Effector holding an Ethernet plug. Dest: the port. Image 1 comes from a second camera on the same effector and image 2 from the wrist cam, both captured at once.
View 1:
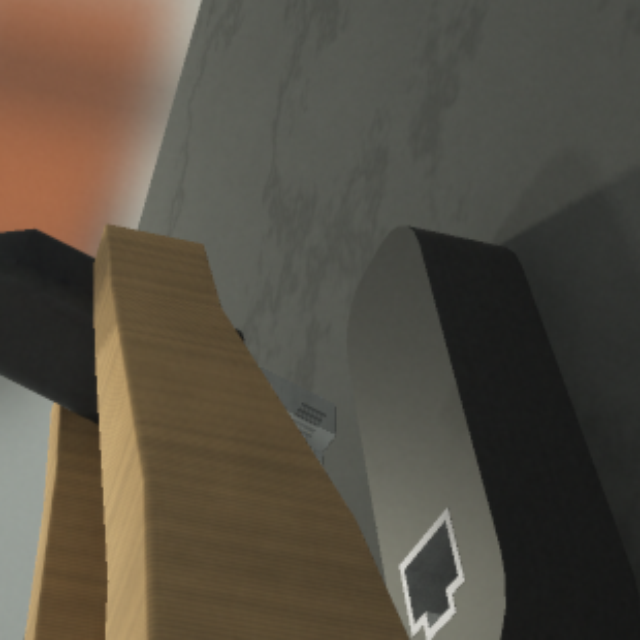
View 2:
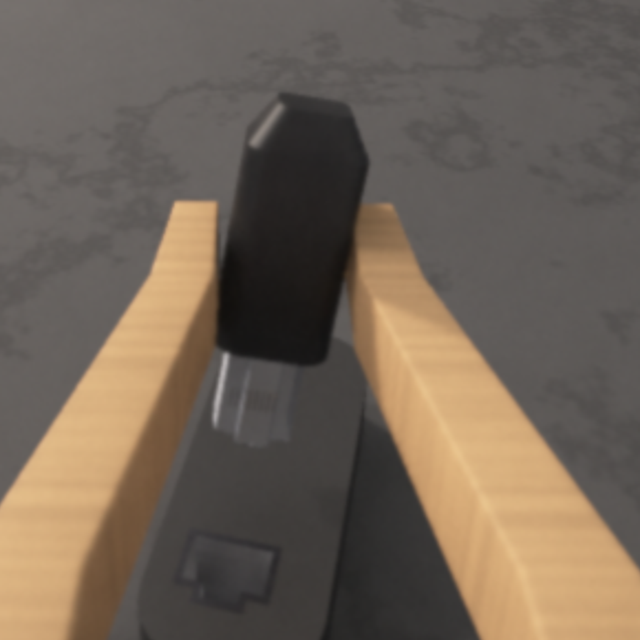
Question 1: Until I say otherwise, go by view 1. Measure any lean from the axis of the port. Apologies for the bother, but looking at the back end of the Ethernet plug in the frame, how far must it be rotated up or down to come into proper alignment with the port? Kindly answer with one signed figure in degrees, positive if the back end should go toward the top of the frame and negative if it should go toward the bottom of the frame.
-16°
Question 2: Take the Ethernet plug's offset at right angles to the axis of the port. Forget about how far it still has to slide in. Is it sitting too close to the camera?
No
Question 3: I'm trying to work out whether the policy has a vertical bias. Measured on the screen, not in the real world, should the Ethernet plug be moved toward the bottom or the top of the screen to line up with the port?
Bottom
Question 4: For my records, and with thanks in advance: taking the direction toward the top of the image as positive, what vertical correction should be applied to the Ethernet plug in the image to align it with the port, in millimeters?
-12.2 mm
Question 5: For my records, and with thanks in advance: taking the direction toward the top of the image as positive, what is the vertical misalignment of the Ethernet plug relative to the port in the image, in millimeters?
+12.2 mm
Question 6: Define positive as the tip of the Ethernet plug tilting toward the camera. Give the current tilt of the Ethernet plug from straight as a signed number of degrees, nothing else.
3
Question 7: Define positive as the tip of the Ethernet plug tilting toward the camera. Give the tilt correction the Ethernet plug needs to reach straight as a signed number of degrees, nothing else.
-3
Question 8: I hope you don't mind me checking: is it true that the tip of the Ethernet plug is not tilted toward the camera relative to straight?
No
